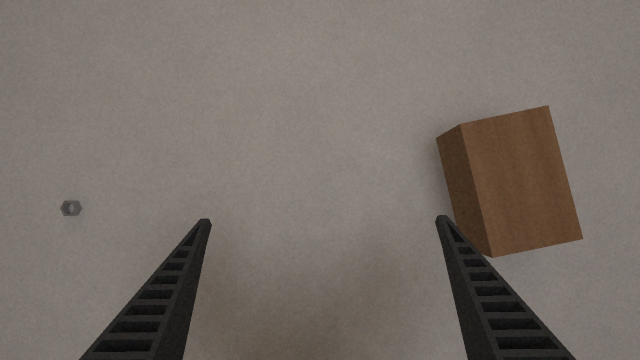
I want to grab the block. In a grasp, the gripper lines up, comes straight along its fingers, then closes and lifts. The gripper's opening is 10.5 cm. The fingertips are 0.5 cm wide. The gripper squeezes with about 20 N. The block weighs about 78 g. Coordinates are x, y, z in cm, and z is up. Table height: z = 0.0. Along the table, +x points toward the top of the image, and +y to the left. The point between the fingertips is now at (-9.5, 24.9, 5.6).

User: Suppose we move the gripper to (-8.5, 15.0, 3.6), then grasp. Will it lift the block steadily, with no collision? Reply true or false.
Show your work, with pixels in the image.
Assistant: Open fingertips: (411, 200) and (615, 197)
Their height above the table: 3.6 cm
Way in: clear.
The fingers overlap it by 0.7 cm from their tips.
Width at the pads: 4.7 cm
Once gripped, the pads press on it about 10° from head-on.
Weight: about 78 g
Center of mass: (501, 182)
The pads can hold that.
Answer: true
